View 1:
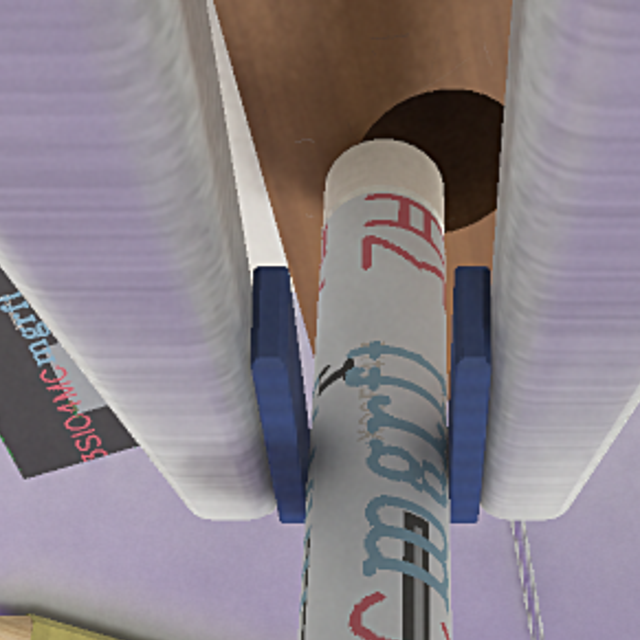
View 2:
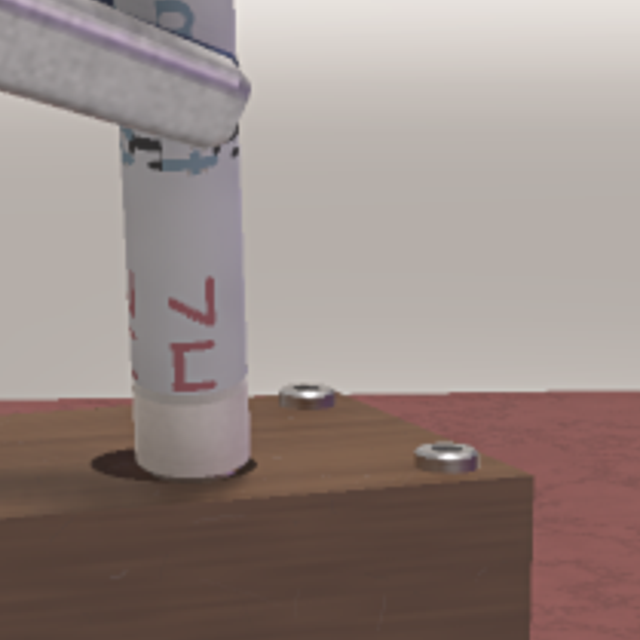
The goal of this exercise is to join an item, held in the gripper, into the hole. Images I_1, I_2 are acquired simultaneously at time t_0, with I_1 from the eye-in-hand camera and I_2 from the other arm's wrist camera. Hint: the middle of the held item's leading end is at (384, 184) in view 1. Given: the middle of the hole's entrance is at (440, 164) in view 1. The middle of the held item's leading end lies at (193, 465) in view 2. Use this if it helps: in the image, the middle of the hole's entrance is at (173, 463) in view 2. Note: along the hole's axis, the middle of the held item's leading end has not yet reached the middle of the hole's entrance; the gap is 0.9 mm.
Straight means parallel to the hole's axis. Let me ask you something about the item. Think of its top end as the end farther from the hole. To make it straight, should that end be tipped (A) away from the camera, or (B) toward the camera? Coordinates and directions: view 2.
A
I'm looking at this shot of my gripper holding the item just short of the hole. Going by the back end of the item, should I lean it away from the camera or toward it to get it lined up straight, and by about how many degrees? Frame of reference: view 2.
Away from the camera, 11°
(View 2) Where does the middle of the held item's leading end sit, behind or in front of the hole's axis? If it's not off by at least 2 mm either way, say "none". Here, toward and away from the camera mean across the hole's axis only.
in front
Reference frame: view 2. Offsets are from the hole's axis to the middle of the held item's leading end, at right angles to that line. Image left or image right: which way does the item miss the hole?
Image right
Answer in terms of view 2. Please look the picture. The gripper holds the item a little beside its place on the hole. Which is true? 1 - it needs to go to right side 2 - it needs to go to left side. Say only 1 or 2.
2
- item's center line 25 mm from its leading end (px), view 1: (380, 369)
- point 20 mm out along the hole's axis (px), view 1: (490, 319)
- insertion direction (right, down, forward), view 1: [-0.19, -0.74, 0.64]
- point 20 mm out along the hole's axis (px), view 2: (173, 241)
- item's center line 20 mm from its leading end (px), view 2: (184, 249)
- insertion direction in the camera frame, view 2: [0.02, 0.98, 0.18]
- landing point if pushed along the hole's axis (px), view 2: (193, 475)
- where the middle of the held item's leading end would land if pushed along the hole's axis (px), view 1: (382, 177)
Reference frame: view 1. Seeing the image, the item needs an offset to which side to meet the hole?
The right
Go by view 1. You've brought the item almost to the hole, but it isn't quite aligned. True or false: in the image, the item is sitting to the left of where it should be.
True
